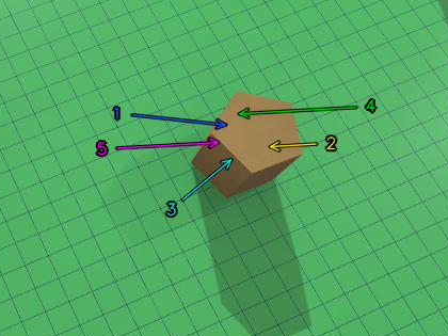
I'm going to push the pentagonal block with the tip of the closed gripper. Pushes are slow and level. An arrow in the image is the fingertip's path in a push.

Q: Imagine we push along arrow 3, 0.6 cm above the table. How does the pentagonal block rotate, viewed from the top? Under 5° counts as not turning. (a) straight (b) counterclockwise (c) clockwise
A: a
